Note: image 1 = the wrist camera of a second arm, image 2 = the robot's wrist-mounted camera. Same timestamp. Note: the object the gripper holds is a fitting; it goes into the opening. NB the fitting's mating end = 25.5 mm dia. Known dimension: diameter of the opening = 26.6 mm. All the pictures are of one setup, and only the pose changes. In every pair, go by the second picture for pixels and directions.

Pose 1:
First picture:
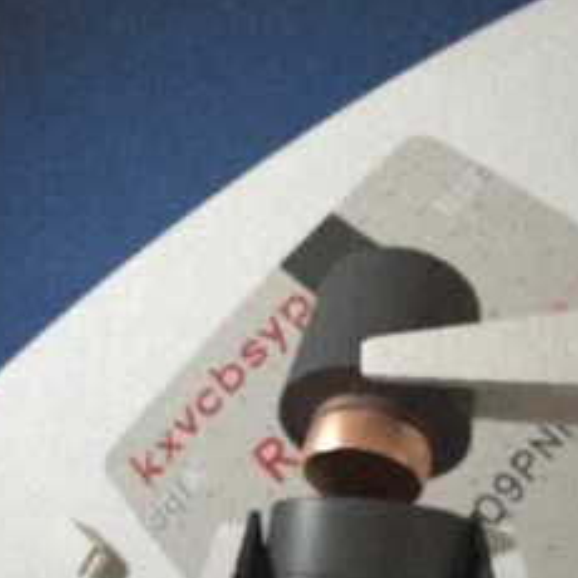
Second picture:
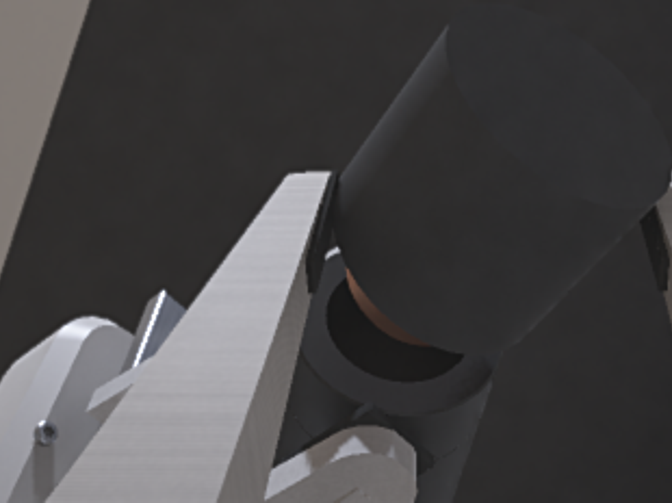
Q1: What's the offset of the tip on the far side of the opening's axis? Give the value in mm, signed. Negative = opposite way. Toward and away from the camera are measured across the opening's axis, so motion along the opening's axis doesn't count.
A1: 2

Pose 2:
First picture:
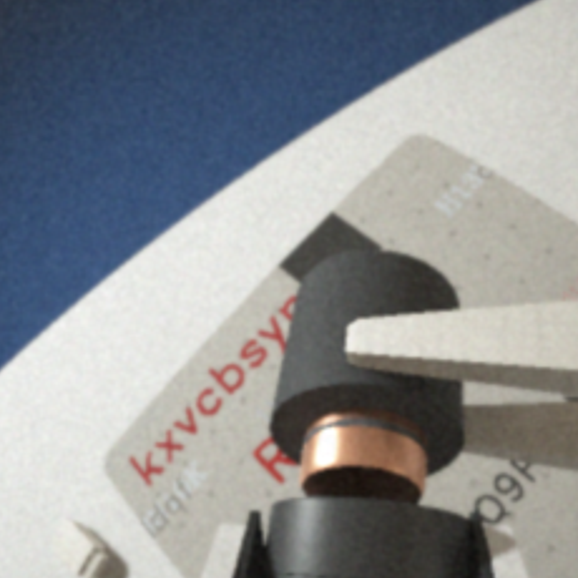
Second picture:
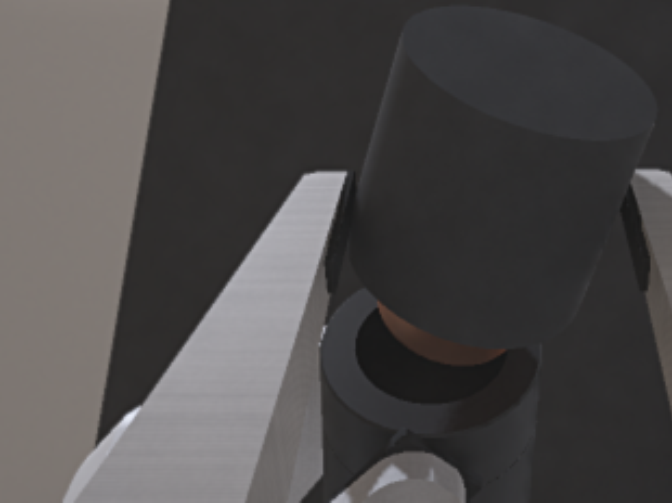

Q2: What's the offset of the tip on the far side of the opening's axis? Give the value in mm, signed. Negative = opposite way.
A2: 2

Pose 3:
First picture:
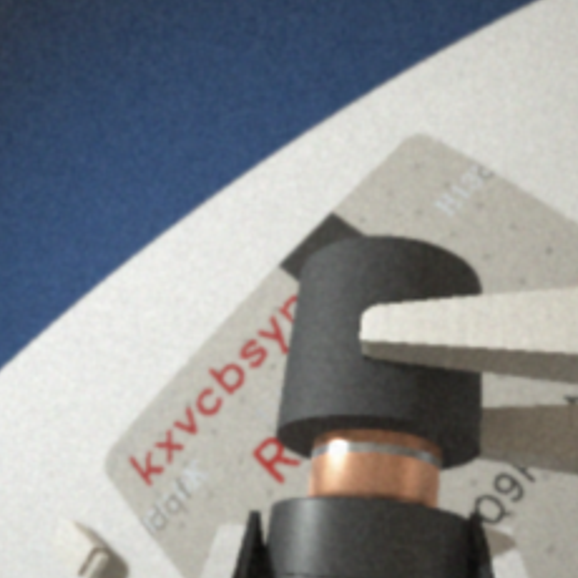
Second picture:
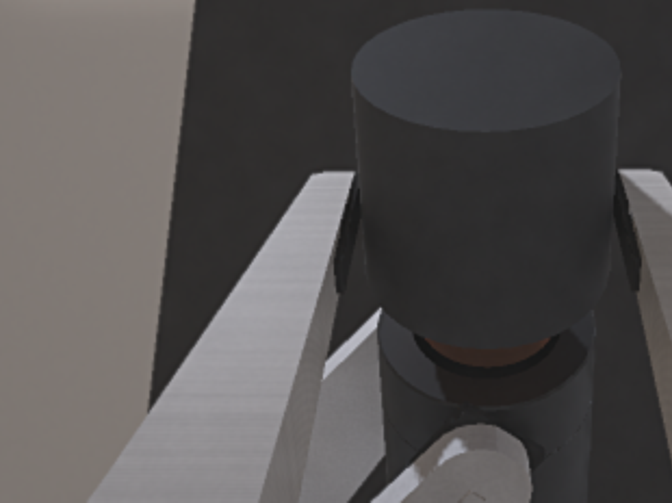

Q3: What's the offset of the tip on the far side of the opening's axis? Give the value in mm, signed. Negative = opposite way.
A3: 0

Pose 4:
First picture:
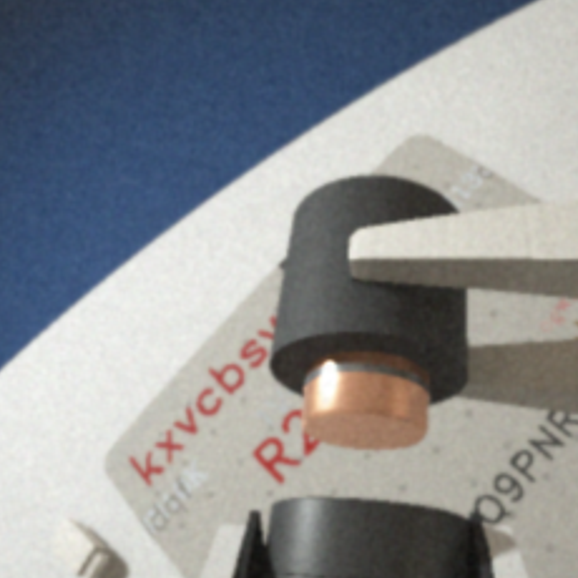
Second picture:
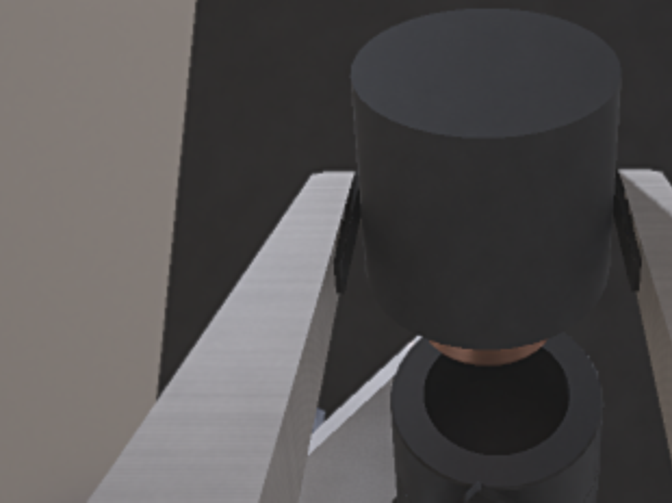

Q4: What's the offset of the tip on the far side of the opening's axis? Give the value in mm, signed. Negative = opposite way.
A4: 2

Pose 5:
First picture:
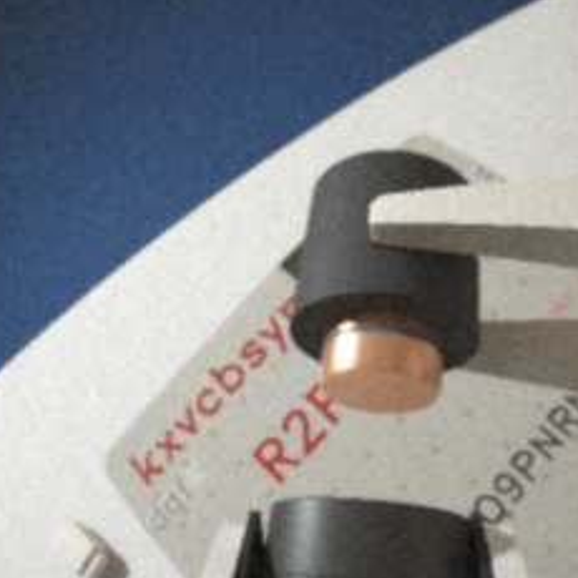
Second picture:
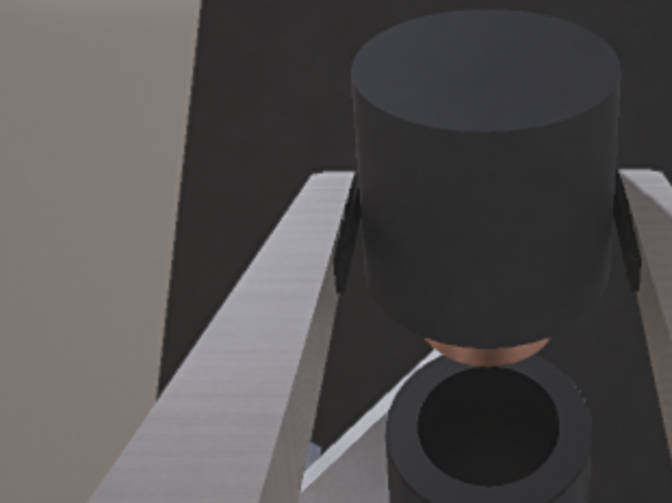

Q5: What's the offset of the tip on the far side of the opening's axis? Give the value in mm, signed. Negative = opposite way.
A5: 0

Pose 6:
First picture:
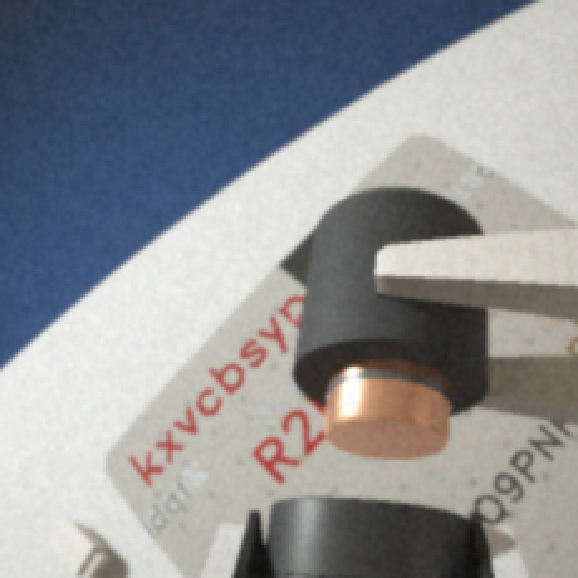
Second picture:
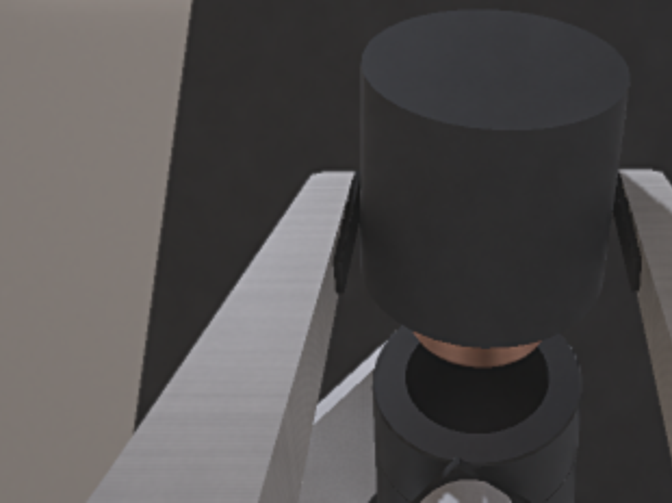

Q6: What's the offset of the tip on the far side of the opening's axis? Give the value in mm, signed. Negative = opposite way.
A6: -2
